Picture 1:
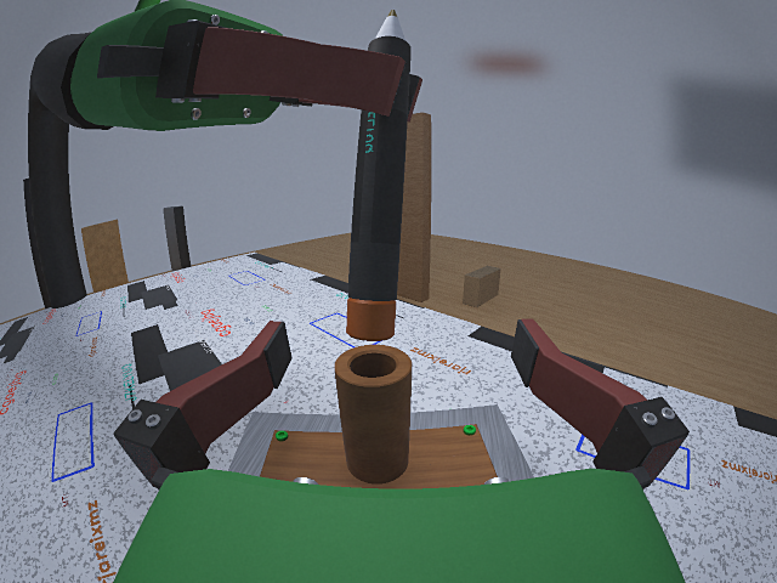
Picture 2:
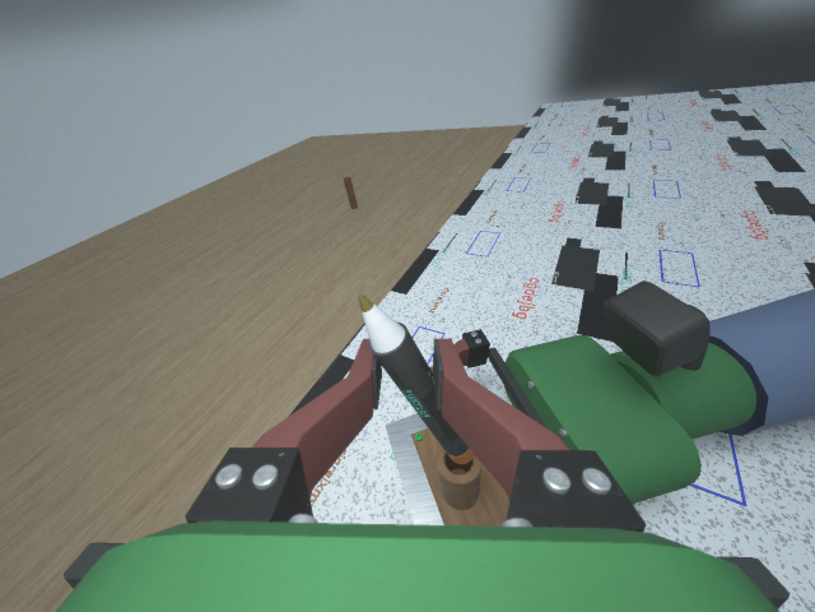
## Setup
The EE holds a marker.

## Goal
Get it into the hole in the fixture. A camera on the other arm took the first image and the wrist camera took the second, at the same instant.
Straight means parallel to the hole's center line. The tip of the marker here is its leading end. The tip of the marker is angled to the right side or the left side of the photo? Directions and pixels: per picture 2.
It is angled to the right side.

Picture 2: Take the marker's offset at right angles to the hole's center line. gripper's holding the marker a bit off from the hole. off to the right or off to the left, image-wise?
to the right

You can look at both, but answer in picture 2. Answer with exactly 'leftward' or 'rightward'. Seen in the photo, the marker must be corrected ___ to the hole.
leftward

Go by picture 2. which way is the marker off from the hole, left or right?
right
